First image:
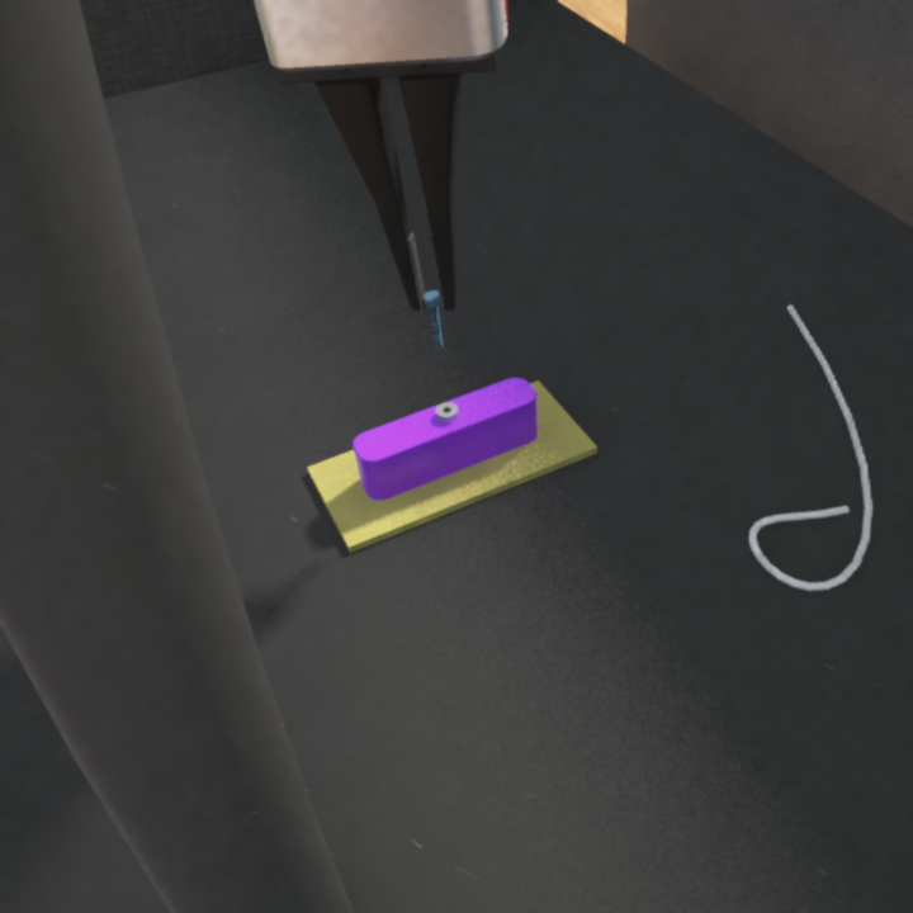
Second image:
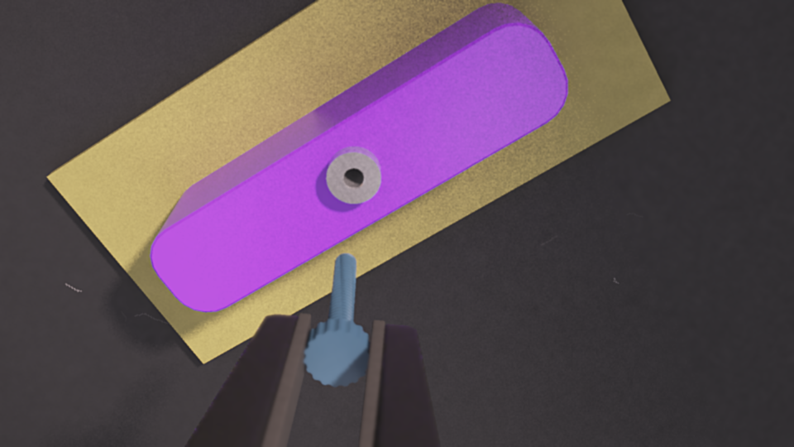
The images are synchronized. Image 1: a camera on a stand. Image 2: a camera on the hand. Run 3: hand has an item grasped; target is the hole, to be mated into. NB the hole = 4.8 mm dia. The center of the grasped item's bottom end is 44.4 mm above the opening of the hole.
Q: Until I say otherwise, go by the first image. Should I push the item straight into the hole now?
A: Yes. It's lined up and straight, so guide it straight in.
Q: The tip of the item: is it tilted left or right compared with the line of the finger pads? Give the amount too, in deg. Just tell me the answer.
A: 2.8° left
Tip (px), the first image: (438, 346)
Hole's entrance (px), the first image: (446, 409)
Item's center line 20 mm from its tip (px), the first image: (435, 314)
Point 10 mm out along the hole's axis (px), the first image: (445, 396)
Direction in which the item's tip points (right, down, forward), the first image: [0.09, 0.72, 0.69]
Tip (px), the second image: (345, 262)
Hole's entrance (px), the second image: (353, 178)
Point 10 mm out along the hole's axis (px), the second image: (352, 194)
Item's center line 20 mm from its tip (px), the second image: (340, 318)
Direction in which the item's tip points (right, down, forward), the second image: [-0.02, -0.39, 0.92]
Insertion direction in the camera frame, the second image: [-0.02, -0.39, 0.92]
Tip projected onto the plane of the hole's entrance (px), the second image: (353, 177)
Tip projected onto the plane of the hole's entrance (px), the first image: (446, 409)
